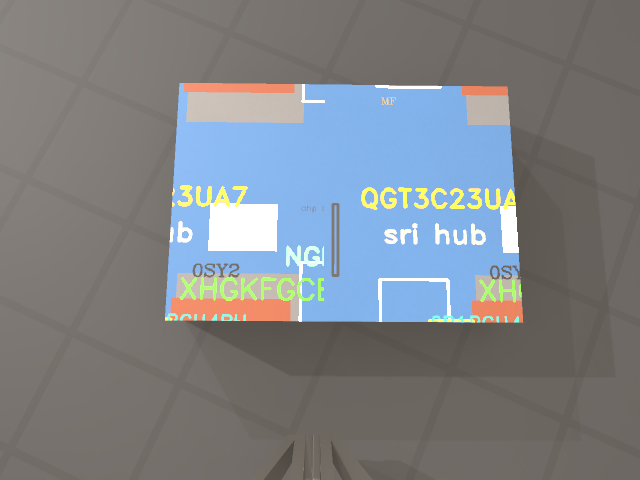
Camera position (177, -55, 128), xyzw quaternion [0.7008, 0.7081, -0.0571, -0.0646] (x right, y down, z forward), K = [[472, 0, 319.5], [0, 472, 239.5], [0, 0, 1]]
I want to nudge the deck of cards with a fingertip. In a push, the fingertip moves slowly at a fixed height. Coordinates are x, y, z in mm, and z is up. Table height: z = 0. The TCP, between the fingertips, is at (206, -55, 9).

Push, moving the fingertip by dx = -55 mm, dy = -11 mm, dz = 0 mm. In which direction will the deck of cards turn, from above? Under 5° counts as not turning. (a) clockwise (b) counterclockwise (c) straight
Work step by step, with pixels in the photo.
The push goes from (312, 443) to (273, 219).
In the photo, it goes mostly up.
The center of mass is at (342, 206).
The push's line passes left of the center of mass.
Pushing up, left of the center of mass, turns it clockwise.
Answer: a
